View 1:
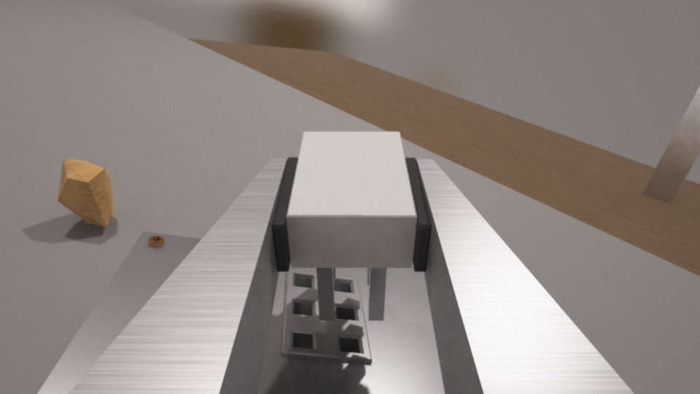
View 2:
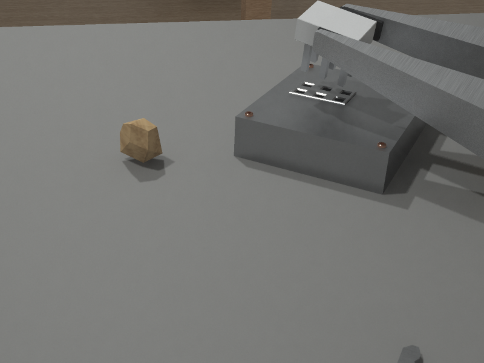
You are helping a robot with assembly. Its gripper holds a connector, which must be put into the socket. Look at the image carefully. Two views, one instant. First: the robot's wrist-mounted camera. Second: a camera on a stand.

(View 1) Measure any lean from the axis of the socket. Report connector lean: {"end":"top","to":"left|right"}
{"end":"top","to":"left"}
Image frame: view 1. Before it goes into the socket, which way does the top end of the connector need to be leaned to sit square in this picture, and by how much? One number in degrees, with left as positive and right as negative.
-11°
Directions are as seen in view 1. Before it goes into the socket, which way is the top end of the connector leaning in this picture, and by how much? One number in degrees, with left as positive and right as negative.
11°
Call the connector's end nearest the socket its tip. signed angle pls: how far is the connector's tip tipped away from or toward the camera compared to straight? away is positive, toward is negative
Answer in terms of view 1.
+11°
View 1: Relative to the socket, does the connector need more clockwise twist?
No.
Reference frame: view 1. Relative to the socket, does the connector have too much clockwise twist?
Yes.
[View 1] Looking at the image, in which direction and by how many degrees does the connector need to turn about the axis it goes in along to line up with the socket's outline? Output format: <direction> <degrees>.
counterclockwise 4
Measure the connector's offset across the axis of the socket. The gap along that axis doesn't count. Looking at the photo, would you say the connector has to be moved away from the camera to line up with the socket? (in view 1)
No
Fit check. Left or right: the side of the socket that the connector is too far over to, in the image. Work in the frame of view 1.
Right
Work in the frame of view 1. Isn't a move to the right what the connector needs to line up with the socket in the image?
No
